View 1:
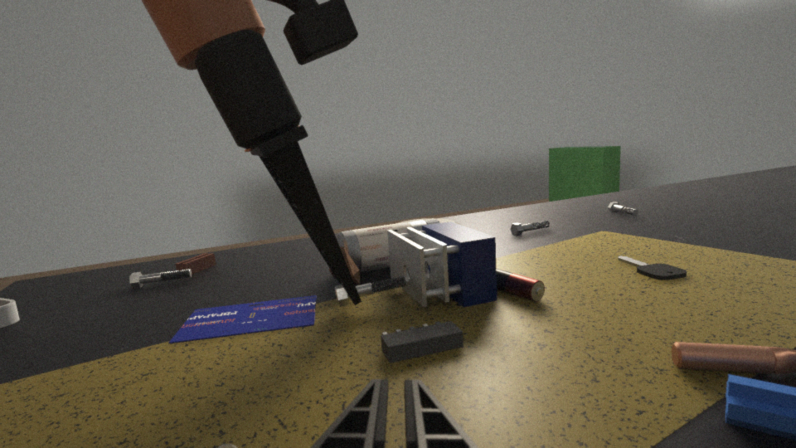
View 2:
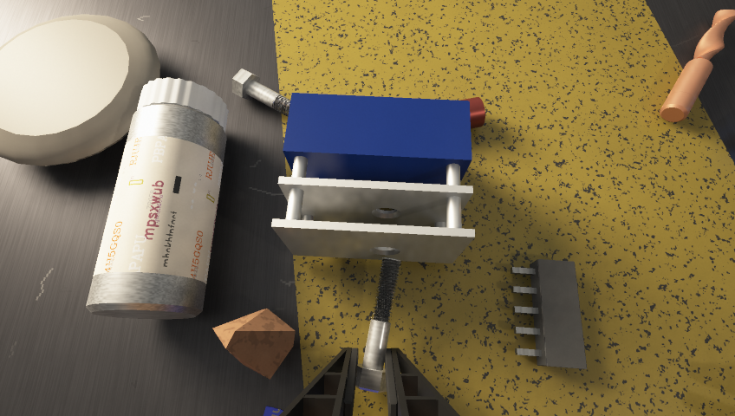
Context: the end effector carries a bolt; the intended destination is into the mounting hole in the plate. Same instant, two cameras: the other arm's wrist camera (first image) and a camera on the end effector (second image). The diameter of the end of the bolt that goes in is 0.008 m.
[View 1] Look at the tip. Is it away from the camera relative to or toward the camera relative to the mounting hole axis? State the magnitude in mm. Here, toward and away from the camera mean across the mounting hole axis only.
1.5 mm toward
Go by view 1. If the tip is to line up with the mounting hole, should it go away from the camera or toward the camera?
away
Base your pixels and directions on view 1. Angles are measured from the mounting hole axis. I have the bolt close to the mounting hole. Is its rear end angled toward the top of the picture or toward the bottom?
Bottom
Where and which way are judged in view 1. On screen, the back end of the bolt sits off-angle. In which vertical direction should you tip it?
Up
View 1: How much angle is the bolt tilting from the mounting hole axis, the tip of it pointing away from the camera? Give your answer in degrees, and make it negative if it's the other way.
-9
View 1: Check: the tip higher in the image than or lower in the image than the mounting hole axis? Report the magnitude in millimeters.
5.1 mm lower
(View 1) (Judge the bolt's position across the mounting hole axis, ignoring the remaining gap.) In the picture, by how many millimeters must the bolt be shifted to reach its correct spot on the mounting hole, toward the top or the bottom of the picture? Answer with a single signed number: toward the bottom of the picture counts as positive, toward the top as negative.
-5.1 mm
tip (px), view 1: [405, 280]
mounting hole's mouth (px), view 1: [406, 273]
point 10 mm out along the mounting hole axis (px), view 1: [392, 275]
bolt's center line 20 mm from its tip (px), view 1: [376, 287]
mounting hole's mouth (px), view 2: [384, 251]
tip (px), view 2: [391, 259]
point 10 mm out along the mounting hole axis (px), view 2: [383, 277]
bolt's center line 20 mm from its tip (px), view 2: [382, 311]
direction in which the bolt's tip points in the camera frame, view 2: [0.19, -0.95, 0.25]
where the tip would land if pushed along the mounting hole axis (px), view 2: [392, 254]
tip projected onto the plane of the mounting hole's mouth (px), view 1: [408, 280]
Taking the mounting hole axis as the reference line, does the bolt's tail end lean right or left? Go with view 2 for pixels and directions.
left
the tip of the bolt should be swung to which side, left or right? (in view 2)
left
